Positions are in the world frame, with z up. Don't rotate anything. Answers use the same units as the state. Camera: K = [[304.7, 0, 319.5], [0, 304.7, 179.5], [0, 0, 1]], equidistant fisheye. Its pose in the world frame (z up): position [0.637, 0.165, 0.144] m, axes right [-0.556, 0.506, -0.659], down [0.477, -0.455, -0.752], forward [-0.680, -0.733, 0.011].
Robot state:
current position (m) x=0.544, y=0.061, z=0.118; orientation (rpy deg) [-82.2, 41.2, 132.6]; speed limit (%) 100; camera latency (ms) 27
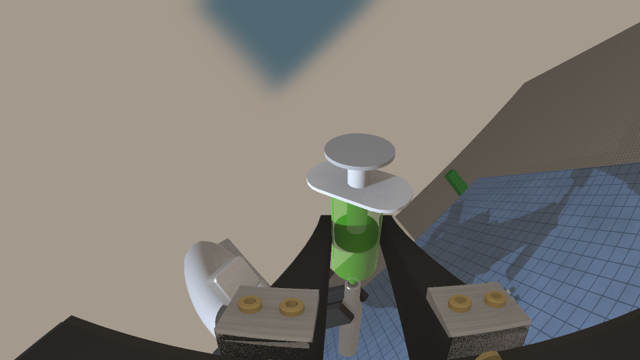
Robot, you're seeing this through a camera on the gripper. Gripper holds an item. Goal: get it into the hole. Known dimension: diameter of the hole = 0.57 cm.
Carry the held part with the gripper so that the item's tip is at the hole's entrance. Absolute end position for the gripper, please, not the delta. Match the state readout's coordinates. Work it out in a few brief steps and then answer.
Now at x=0.544, y=0.061, z=0.118
Move by x=0.000, y=-0.001, z=-0.001
x: 0.544 + 0.000 = 0.544
y: 0.061 - 0.001 = 0.060
z: 0.118 - 0.001 = 0.117
Answer: x=0.544, y=0.060, z=0.117
